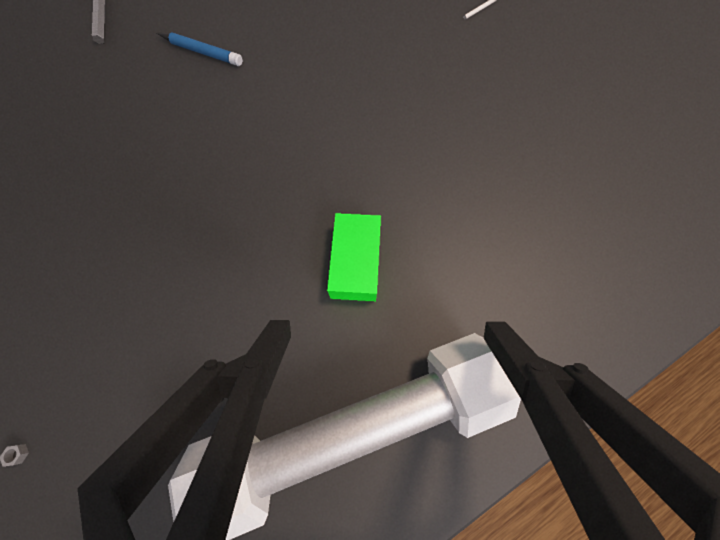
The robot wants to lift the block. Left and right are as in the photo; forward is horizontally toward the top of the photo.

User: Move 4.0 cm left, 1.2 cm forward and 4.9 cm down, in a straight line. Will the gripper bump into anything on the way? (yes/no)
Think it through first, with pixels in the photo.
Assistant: Path of the gripper's tip: (386, 329) to (318, 323)
Height above the table: 4.8 cm to -0.1 cm
After 2.1 cm, a finger hits the dumbbell at (483, 354).
Answer: yes
